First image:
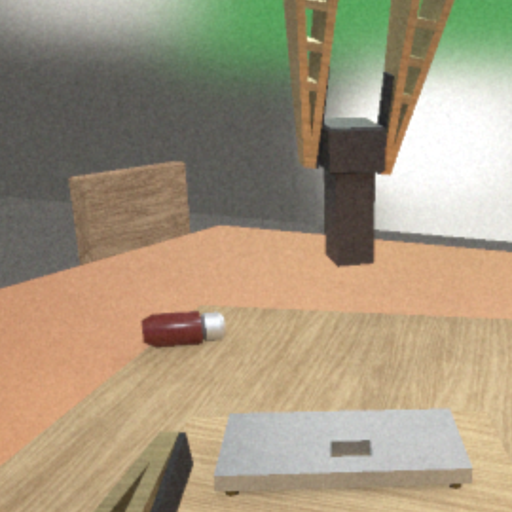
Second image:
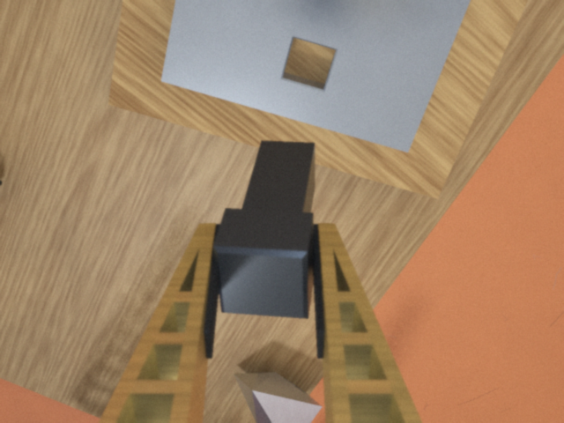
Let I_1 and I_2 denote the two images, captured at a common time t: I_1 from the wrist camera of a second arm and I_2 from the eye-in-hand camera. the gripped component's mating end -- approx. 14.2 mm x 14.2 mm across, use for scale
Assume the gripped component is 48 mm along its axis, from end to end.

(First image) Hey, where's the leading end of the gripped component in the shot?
(349, 259)
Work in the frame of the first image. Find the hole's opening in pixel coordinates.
(350, 447)
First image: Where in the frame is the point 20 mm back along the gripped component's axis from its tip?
(349, 205)
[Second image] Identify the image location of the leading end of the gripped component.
(289, 162)
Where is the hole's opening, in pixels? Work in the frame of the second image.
(308, 64)
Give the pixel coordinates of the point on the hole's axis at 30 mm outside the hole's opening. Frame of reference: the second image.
(302, 96)
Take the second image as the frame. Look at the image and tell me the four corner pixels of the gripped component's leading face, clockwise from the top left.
(264, 141), (312, 143), (313, 183), (266, 181)
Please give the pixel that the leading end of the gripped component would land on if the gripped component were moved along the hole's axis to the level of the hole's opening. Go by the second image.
(309, 65)
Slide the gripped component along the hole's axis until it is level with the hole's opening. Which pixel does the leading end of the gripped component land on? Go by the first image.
(351, 447)
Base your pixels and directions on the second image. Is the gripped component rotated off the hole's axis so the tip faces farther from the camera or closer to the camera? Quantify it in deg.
6° closer
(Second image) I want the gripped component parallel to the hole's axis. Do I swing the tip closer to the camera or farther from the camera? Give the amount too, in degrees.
6° farther
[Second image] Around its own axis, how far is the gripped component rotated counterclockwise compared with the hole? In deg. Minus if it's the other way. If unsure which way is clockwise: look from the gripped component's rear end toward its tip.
16
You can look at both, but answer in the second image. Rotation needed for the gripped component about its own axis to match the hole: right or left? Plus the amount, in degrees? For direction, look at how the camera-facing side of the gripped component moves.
16° right
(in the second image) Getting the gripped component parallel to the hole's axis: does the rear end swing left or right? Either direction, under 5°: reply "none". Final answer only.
none
